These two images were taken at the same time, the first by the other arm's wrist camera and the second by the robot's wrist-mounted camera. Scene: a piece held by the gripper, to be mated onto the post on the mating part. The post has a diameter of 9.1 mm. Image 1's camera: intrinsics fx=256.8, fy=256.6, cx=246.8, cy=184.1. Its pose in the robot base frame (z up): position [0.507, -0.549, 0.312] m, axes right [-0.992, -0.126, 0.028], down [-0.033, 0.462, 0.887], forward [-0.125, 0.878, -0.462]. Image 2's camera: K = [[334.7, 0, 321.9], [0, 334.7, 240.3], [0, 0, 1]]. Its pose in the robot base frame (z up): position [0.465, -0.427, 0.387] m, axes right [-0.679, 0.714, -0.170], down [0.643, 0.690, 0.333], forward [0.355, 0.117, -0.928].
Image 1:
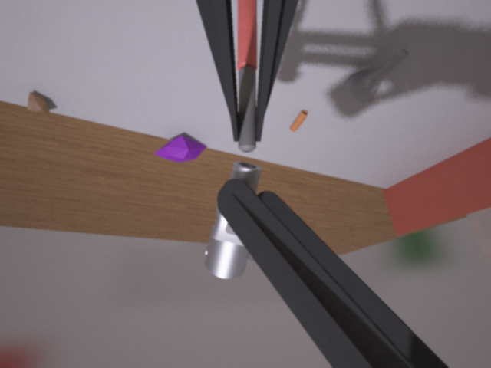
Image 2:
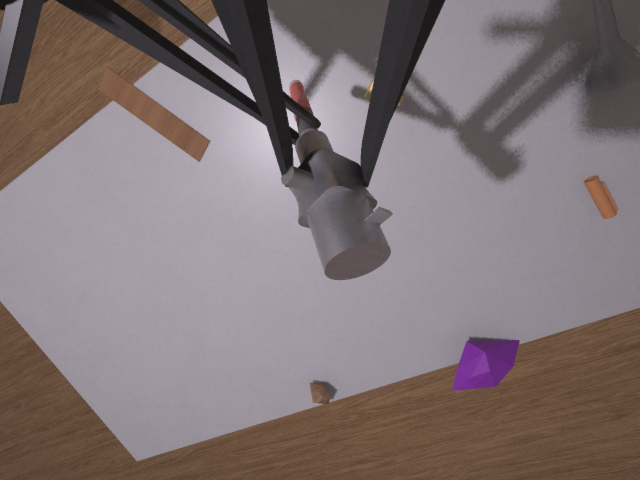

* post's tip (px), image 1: (247, 151)
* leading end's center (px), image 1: (248, 165)
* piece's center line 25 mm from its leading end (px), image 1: (237, 210)
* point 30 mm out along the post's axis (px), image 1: (247, 210)
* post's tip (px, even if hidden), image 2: (310, 140)
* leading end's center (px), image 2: (311, 144)
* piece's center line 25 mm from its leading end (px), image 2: (328, 187)
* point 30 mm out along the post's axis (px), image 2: (317, 164)
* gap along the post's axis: 7.4 mm
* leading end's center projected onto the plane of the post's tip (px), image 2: (310, 138)
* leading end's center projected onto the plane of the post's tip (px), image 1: (248, 150)

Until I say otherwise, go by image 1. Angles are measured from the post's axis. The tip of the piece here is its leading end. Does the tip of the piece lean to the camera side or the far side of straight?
It leans to the camera side, by 22°.

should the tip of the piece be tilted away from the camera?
yes

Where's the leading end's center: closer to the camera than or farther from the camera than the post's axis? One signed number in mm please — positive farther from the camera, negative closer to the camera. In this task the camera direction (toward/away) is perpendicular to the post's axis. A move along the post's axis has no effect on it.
-0.4

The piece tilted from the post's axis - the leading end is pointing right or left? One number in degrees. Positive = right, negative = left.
13

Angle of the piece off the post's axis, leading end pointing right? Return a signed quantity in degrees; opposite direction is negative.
13
